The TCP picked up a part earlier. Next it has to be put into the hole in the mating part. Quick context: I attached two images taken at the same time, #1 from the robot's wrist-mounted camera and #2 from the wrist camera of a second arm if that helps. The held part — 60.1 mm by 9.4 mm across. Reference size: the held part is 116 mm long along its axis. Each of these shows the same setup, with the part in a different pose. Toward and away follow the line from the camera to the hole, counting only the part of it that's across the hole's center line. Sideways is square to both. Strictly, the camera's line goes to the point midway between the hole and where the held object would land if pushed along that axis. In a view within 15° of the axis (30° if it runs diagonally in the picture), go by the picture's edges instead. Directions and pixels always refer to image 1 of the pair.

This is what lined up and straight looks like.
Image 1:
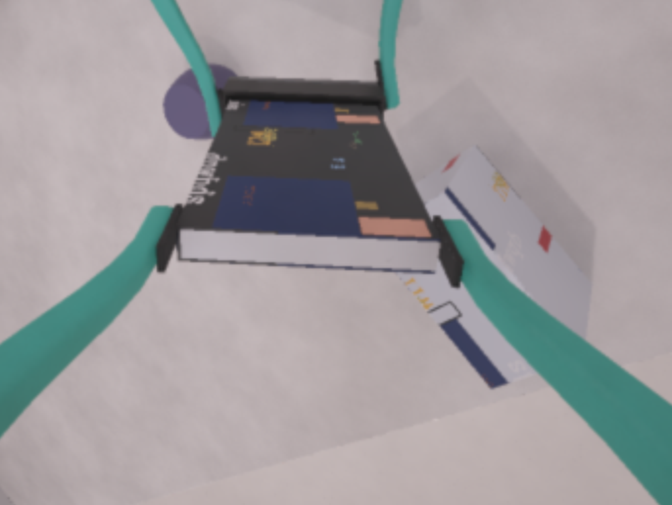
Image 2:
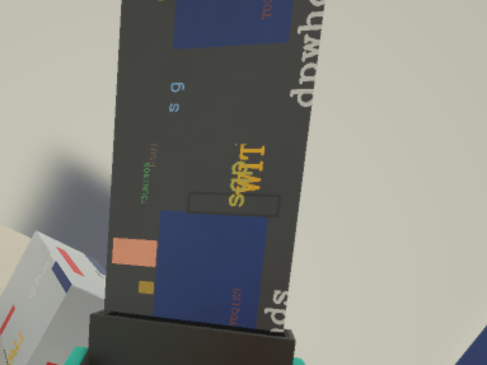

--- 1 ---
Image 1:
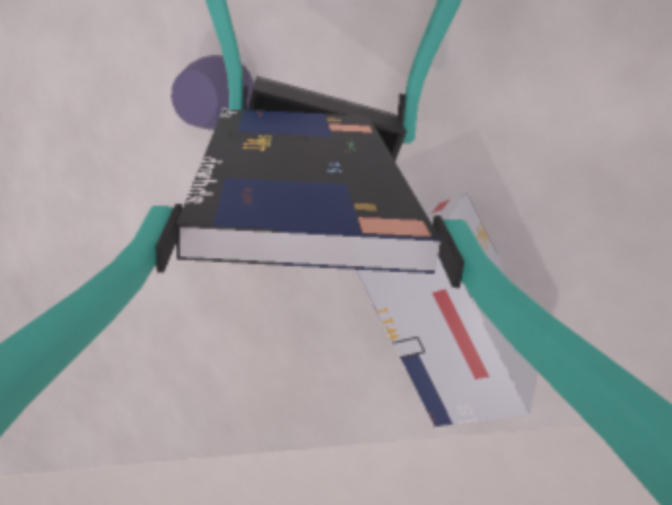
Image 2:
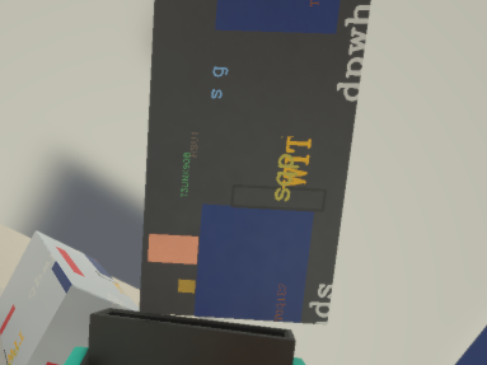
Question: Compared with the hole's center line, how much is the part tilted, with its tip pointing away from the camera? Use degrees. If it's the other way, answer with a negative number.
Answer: 1
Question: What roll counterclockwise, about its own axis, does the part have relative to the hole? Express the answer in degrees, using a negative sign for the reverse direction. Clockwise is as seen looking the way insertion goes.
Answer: 13
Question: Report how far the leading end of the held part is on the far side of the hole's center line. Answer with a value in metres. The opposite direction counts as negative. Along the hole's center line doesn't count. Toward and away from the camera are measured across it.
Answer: -0.0046
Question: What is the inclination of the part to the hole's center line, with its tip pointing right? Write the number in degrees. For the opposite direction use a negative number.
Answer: -1
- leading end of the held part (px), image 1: (294,123)

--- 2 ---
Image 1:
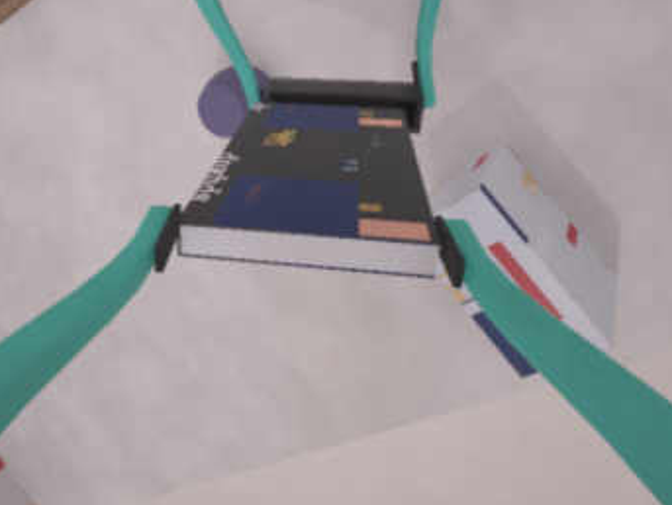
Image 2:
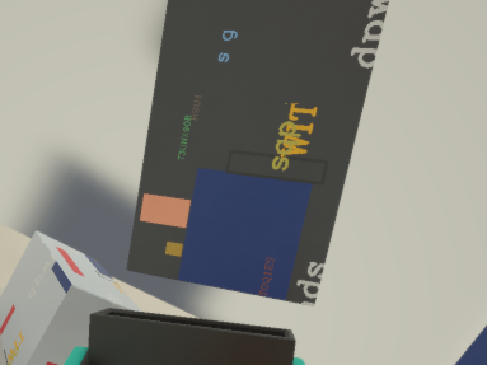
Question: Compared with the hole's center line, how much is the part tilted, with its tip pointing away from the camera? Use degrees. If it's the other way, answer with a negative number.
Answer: 2
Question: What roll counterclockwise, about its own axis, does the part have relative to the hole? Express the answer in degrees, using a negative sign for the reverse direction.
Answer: 1
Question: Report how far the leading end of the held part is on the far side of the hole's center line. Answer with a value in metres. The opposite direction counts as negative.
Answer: -0.0037
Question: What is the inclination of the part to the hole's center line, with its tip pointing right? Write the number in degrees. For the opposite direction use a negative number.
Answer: 5
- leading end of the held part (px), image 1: (327,116)

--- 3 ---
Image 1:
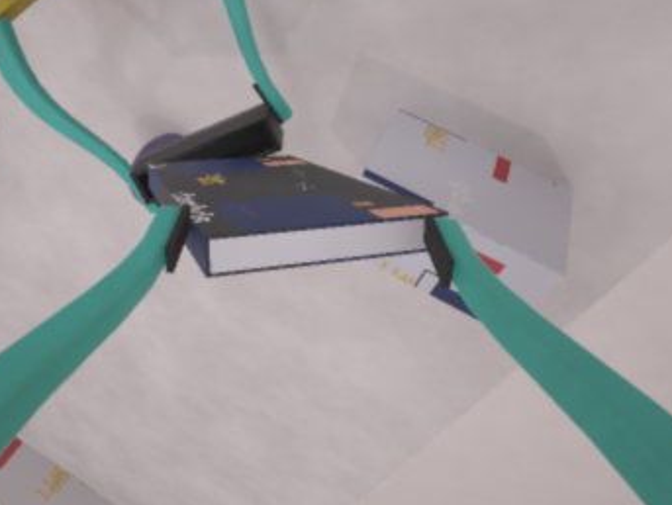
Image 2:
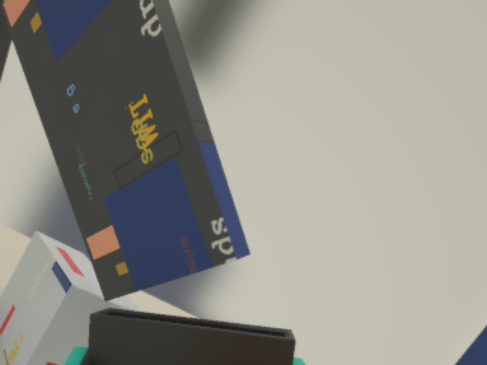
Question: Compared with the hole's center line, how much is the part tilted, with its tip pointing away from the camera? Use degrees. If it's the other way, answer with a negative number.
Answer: 19
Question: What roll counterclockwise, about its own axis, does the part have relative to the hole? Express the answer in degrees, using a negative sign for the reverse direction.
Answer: -25
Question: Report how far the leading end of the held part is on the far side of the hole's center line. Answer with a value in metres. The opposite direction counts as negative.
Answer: -0.0051
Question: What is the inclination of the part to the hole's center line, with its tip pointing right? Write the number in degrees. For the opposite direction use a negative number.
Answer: -14
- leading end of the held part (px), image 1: (221,170)

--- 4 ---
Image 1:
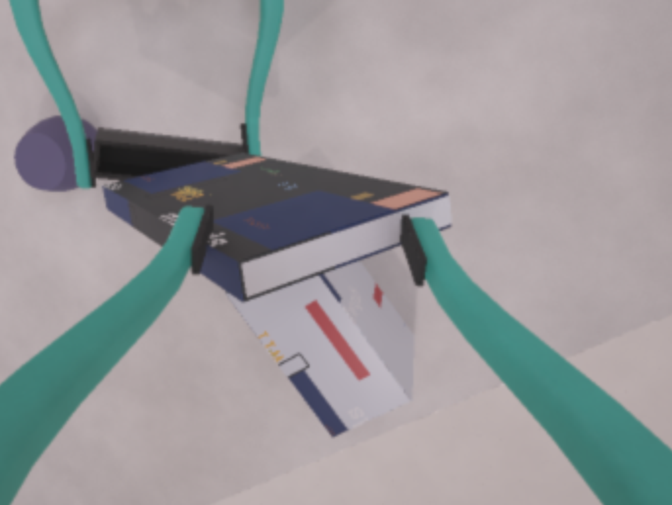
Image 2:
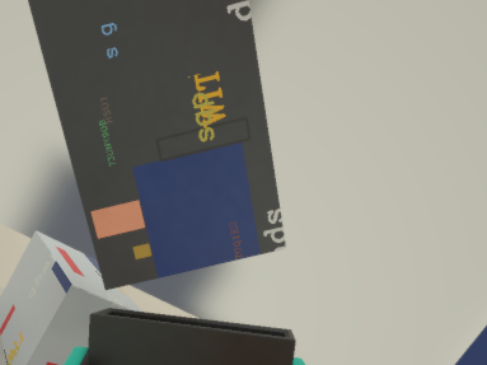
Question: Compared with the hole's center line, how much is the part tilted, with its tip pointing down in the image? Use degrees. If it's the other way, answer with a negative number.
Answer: 7
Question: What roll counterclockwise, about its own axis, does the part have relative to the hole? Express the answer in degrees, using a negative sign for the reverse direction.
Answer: 16
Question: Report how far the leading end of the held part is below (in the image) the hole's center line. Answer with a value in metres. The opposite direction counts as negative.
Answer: 0.0003
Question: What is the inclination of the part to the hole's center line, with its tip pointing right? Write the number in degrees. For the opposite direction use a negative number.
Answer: -17
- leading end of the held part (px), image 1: (178,179)
